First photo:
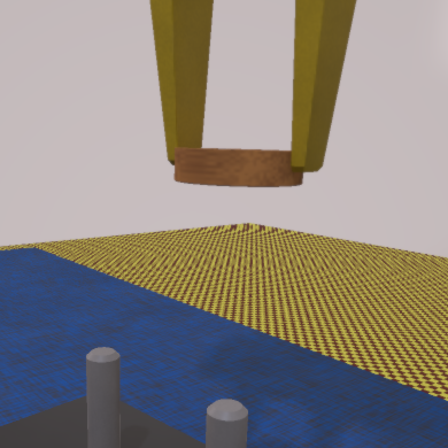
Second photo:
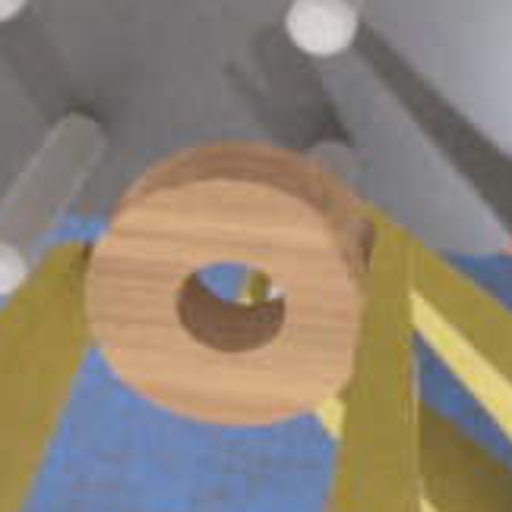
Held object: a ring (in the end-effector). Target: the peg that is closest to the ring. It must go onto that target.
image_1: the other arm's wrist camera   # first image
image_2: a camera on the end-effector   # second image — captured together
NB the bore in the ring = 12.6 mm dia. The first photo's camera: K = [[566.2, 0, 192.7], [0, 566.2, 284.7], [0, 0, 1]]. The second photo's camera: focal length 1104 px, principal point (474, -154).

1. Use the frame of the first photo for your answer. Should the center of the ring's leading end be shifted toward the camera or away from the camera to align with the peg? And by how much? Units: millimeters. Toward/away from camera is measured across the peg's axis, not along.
toward, 0.2 mm
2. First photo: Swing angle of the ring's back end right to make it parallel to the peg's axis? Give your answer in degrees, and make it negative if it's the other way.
0
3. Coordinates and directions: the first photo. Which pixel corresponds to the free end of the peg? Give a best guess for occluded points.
(227, 405)
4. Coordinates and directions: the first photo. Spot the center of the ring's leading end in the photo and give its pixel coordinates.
(237, 182)
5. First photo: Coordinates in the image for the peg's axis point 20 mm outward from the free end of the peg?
(230, 340)
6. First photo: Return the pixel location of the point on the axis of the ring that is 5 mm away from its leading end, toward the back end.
(238, 162)
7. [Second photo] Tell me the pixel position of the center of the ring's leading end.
(245, 260)
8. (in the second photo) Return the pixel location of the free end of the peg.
(320, 28)
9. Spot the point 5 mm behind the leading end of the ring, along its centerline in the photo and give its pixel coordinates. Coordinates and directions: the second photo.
(236, 288)
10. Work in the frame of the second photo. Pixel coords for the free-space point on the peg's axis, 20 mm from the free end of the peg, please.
(302, 84)
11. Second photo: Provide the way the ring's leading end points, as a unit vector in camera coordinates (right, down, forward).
[0.01, -0.29, 0.96]
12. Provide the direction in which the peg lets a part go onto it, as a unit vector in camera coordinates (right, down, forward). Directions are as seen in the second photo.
[0.01, -0.29, 0.96]
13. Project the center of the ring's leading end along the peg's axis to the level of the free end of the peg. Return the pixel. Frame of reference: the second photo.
(319, 27)
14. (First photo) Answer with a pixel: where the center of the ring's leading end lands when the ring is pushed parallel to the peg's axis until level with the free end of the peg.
(227, 404)
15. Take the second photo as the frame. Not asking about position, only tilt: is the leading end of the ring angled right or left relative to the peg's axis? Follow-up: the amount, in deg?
0°
